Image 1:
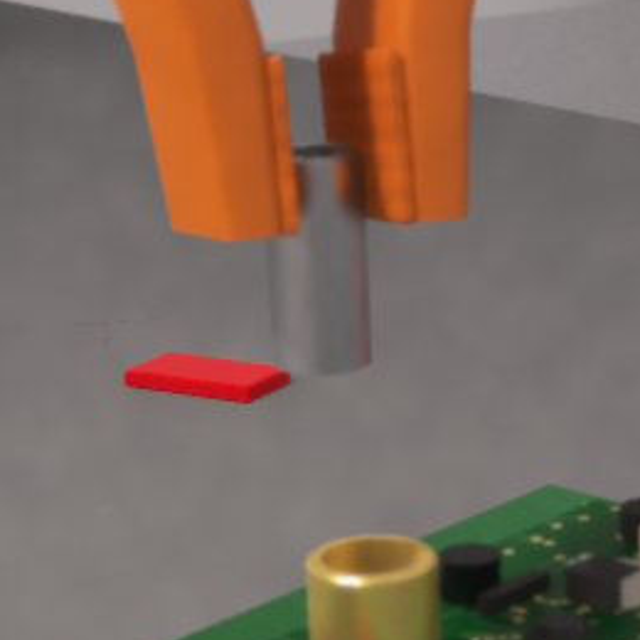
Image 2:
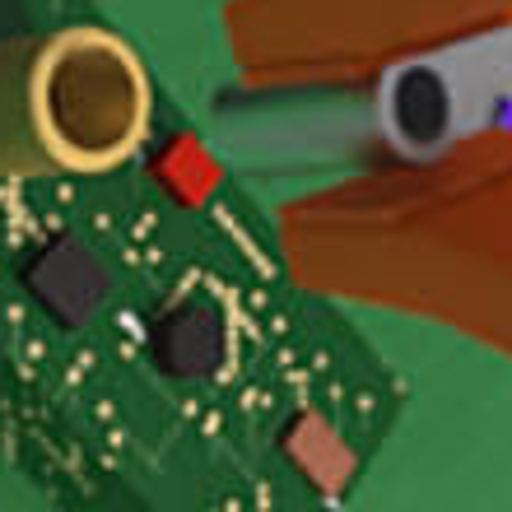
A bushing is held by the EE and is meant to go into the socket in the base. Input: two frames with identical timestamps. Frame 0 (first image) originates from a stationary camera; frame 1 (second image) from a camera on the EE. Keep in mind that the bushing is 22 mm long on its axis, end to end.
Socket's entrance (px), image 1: (371, 556)
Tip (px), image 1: (323, 361)
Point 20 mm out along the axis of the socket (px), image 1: (363, 378)
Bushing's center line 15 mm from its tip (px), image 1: (315, 218)
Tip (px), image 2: (252, 123)
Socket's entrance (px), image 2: (93, 98)
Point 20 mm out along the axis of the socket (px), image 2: (220, 80)
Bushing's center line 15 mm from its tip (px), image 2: (365, 111)
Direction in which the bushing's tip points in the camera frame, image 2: [-0.70, 0.10, 0.71]
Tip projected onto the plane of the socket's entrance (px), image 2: (107, 139)
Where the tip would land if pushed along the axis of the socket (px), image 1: (334, 564)
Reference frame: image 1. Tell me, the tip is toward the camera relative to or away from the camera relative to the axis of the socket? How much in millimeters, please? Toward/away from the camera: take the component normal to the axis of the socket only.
1.7 mm toward
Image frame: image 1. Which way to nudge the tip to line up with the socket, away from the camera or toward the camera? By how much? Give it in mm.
1.7 mm away
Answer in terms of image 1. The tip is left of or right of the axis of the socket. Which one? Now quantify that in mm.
4.0 mm left
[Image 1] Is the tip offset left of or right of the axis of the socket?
Left
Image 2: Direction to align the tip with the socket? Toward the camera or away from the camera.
Toward
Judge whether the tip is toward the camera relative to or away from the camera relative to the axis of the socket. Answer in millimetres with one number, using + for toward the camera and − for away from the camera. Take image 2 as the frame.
-1.1
